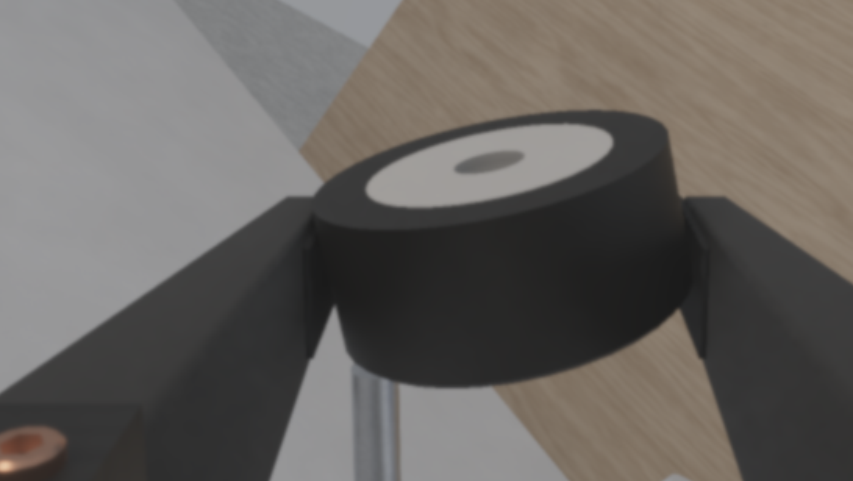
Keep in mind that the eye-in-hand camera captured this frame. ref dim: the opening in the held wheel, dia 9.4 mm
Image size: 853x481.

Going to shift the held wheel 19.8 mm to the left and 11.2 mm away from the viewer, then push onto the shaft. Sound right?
Not yet. Swing the held wheel's rear end 11° to the right, pivoting on its leading end. Then make that move, and push it straight on.
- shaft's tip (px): x=374, y=367
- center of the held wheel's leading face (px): x=518, y=304
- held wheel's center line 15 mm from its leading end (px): x=496, y=197
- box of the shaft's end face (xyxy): [350, 357, 398, 378]
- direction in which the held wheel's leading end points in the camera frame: [0.19, 0.96, 0.19]
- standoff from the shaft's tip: 13.8 mm
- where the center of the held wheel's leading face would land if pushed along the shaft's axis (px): x=518, y=400
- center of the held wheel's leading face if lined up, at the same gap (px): x=372, y=276
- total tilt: 11°
